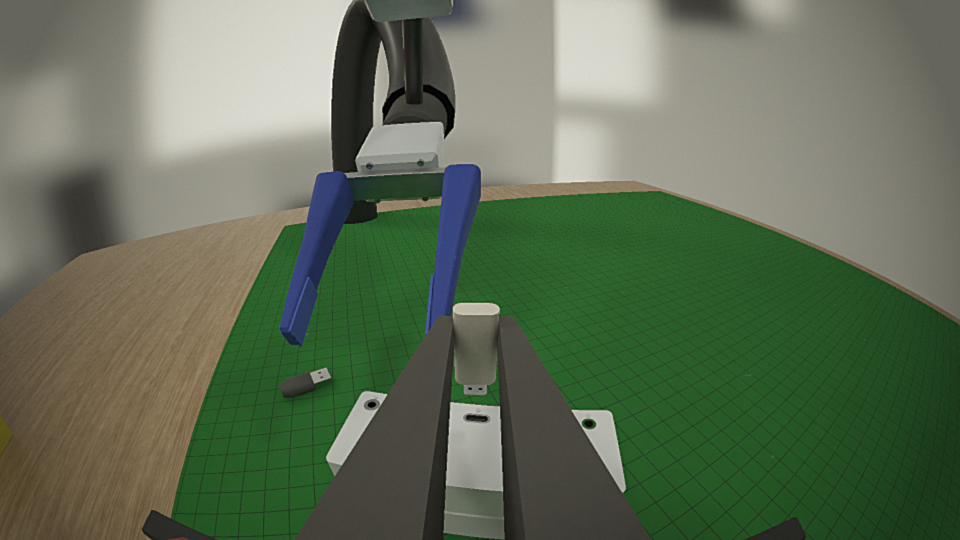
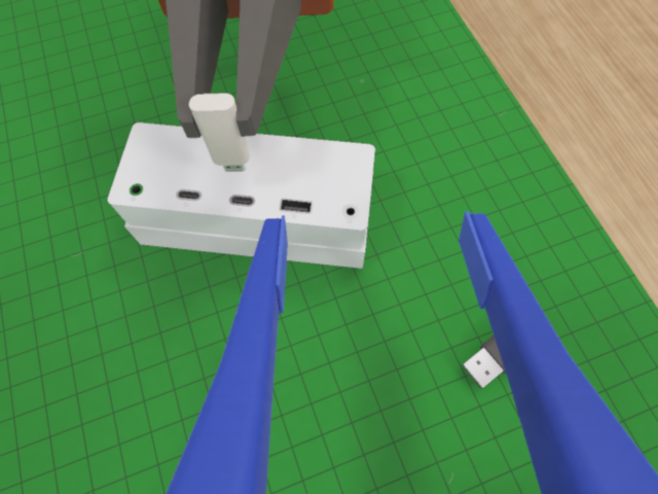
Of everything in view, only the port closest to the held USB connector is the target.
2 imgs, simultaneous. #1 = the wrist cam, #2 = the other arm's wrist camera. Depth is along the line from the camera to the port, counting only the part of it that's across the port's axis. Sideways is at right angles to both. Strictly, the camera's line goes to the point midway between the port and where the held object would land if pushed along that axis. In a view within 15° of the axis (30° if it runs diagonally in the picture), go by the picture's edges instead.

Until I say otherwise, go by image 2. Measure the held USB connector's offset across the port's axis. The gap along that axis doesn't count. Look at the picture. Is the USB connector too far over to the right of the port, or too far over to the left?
right
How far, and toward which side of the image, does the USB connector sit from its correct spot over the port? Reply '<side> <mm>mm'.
right 1mm
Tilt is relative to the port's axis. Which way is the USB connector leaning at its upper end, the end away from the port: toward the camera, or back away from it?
Back away from it
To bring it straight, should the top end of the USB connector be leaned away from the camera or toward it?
Lean it 3 degrees toward the camera.
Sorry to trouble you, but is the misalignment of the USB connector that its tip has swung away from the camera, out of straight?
No
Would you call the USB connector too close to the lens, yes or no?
No
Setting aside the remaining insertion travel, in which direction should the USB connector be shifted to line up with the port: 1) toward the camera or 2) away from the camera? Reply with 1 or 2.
1
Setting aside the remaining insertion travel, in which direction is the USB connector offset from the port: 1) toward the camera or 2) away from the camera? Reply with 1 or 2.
2
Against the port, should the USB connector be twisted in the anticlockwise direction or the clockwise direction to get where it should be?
clockwise
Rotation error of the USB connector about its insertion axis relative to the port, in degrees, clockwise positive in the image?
-8
